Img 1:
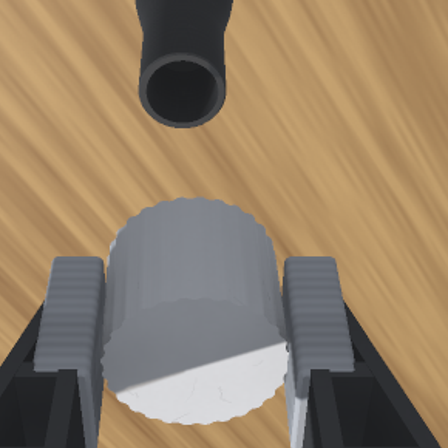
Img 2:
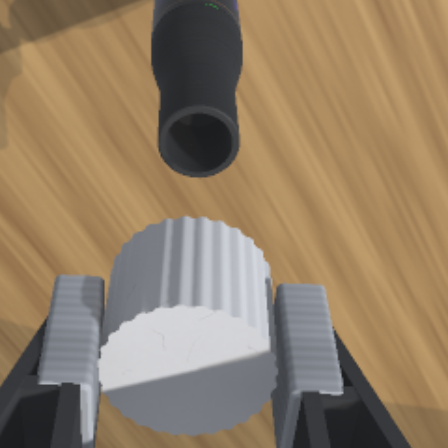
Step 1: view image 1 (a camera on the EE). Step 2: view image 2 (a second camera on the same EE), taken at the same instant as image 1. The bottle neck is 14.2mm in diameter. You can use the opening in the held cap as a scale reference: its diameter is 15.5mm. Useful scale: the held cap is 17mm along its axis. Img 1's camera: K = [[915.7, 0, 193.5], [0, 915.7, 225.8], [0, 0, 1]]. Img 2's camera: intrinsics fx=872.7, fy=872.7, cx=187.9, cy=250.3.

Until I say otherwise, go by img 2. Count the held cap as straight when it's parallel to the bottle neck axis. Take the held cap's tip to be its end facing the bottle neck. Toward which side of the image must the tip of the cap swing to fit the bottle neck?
Left
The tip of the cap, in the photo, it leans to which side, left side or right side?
right
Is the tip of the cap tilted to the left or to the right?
The tip is tilted to the right.
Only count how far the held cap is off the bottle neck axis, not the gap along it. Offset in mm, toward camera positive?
1.3 mm
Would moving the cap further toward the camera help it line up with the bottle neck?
No
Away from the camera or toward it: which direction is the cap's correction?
Away from the camera.
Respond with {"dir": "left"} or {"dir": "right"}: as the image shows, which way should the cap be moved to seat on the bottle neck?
{"dir": "right"}
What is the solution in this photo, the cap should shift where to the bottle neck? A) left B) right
B
